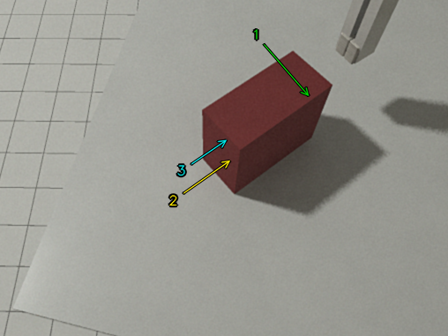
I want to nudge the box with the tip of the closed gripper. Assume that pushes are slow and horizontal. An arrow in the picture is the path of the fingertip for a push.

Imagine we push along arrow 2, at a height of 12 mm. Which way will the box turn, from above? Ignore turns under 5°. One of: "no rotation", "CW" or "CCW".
no rotation
